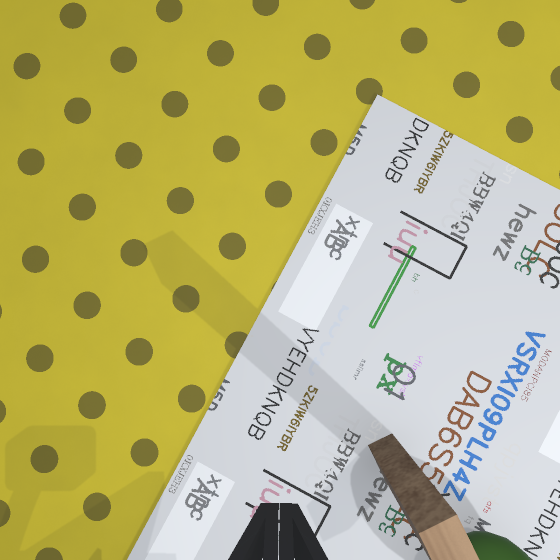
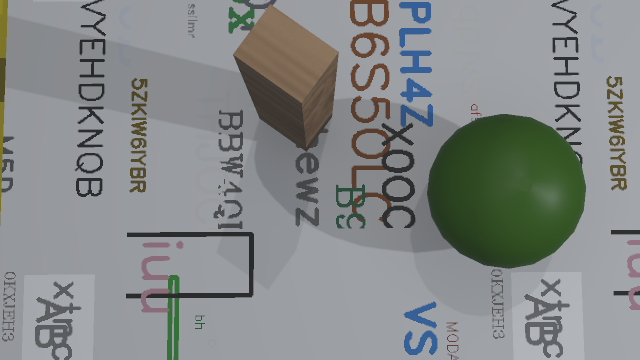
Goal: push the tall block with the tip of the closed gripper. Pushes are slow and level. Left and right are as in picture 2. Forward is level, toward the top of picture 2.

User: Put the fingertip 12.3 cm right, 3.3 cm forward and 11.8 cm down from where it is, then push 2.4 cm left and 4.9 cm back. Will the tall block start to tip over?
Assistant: Yes
